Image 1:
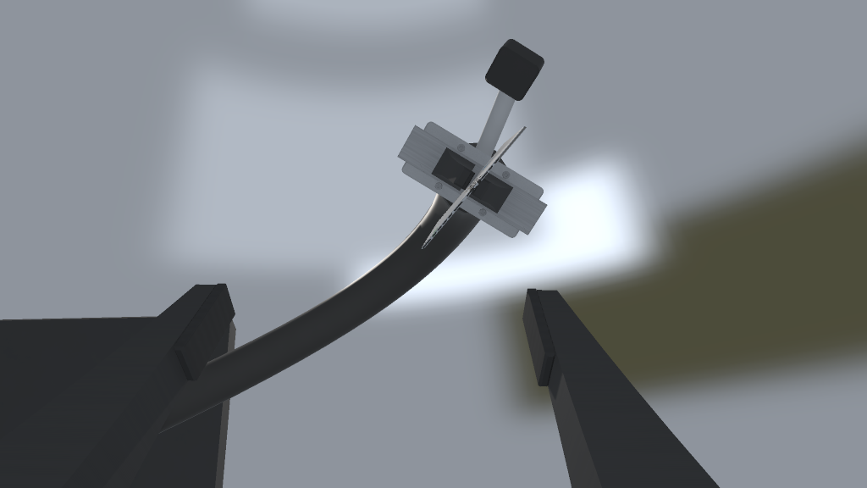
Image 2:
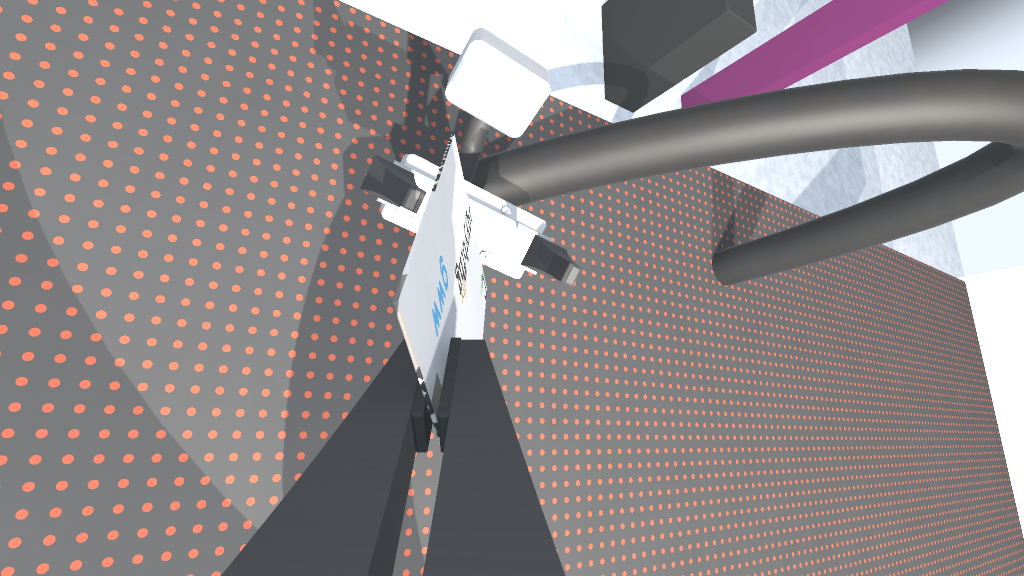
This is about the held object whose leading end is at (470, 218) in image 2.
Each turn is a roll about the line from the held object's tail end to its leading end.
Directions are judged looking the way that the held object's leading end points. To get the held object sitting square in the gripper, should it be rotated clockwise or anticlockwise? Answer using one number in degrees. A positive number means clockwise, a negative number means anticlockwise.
9
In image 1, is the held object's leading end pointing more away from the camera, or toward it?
toward
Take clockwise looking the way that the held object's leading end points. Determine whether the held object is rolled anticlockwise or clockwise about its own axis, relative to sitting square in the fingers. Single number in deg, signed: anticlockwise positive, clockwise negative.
9
